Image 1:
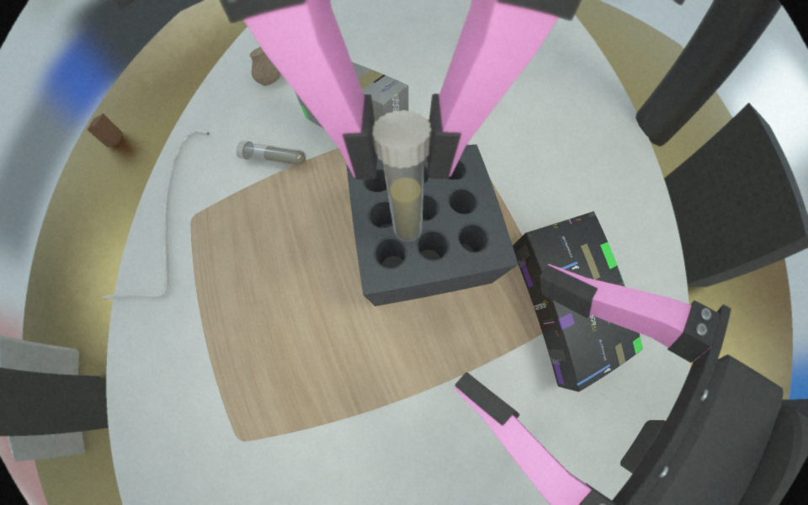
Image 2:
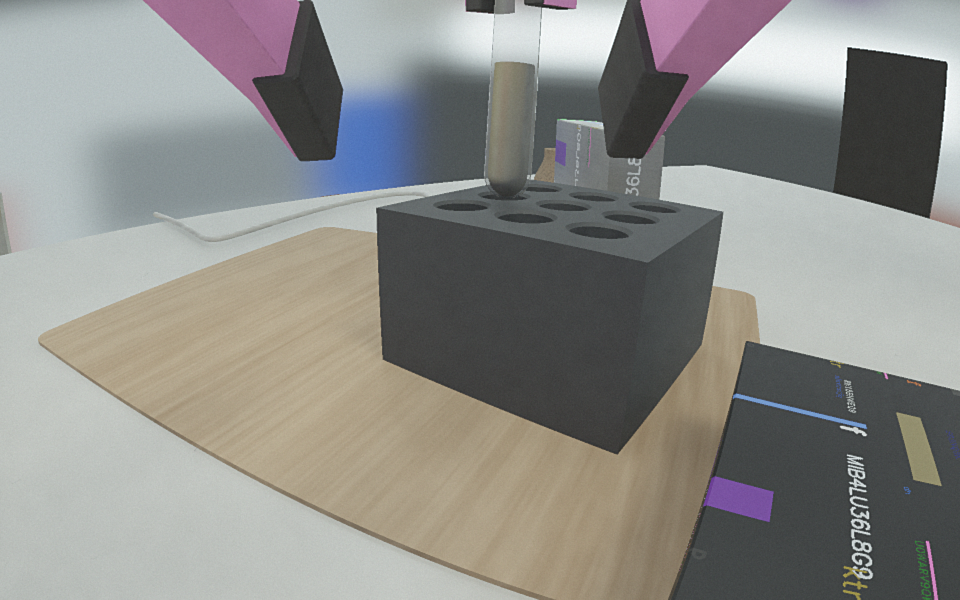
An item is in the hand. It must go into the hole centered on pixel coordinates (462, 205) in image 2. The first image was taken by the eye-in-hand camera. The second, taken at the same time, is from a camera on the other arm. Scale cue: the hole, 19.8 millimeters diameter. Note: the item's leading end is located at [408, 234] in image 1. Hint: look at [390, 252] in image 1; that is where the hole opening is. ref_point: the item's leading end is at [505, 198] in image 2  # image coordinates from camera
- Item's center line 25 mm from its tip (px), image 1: [407, 215]
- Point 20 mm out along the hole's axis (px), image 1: [388, 242]
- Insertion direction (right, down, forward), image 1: [0.02, 0.30, 0.95]
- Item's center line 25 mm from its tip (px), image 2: [510, 132]
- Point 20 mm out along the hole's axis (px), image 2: [463, 152]
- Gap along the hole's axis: 3 mm
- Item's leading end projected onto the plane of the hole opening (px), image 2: [505, 206]
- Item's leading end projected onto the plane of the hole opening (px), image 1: [408, 235]
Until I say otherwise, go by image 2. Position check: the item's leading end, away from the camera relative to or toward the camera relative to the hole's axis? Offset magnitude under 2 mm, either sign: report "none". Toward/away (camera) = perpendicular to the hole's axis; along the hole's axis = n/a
none
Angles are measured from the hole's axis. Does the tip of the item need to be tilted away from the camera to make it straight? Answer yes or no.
yes
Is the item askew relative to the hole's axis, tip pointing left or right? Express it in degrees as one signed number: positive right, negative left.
-2
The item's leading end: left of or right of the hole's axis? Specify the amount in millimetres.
16 mm right
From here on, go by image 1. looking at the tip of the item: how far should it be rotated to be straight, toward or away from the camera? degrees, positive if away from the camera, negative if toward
+4°
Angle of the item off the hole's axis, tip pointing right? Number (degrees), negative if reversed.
1
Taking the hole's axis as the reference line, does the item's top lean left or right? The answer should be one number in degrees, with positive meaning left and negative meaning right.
1
